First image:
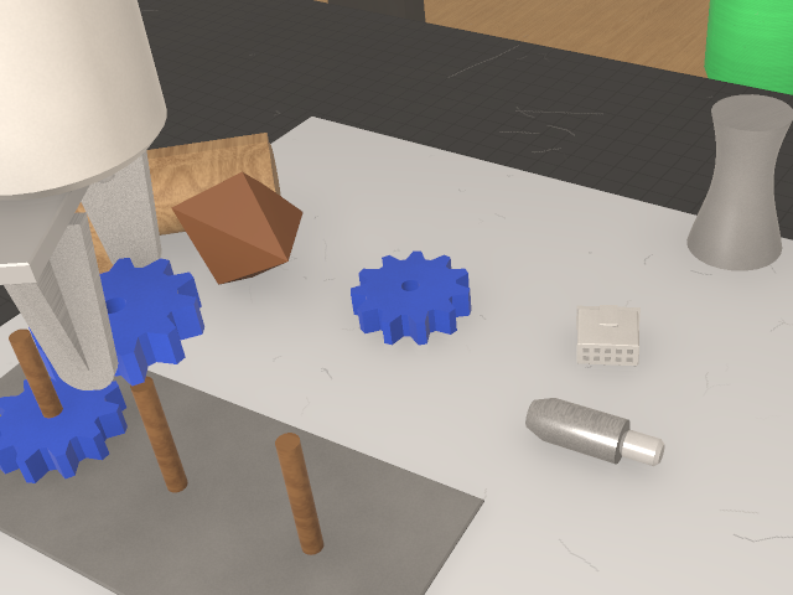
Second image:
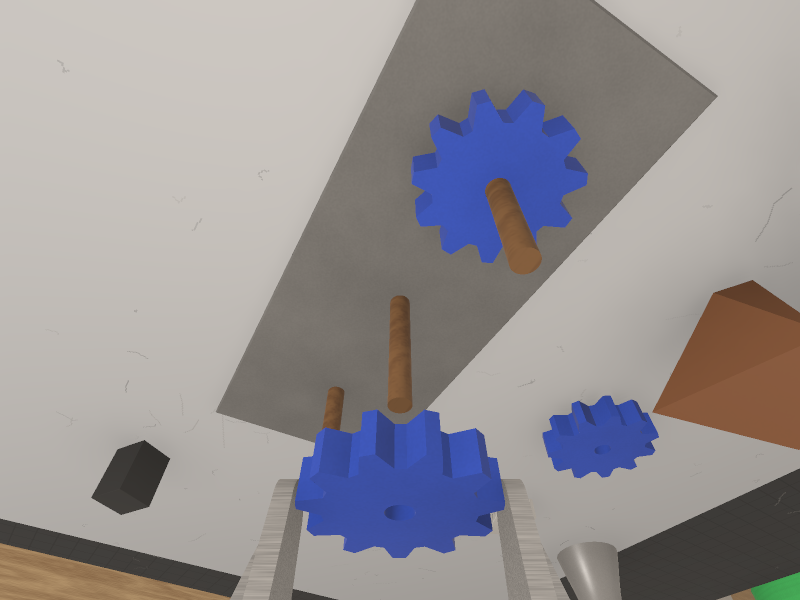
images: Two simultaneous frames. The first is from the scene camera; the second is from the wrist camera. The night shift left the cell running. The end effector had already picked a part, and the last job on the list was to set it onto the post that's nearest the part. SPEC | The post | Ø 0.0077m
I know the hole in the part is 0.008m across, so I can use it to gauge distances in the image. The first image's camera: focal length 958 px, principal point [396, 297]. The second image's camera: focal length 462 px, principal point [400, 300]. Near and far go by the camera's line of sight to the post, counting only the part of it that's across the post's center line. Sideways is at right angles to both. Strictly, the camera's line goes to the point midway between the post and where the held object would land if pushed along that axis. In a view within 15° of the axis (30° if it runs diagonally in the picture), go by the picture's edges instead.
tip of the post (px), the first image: [141, 384]
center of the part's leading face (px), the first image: [124, 334]
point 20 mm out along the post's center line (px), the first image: [125, 338]
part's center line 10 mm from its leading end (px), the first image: [115, 310]
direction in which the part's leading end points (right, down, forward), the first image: [0.10, 0.79, 0.61]
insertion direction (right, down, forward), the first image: [0.10, 0.79, 0.61]
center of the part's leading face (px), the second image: [399, 469]
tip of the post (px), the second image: [399, 405]
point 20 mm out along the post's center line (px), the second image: [399, 463]
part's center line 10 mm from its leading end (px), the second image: [399, 505]
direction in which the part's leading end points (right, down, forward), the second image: [0.00, -0.62, 0.78]
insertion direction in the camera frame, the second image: [0.00, -0.62, 0.78]
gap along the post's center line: 21.6 mm
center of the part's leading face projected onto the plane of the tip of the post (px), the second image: [399, 405]
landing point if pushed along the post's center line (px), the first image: [141, 384]
